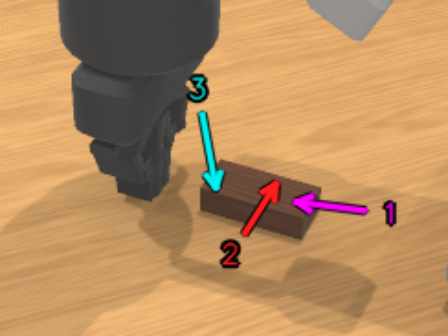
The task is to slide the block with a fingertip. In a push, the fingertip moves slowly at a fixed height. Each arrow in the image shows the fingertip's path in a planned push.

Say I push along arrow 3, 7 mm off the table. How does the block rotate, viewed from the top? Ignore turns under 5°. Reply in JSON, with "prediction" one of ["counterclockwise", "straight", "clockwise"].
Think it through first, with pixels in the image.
The push goes from (202, 113) to (215, 188).
In the image, it goes mostly down.
The center of mass is at (260, 198).
The push's line passes left of the center of mass.
Pushing down, left of the center of mass, turns it counterclockwise.
Answer: {"prediction": "counterclockwise"}
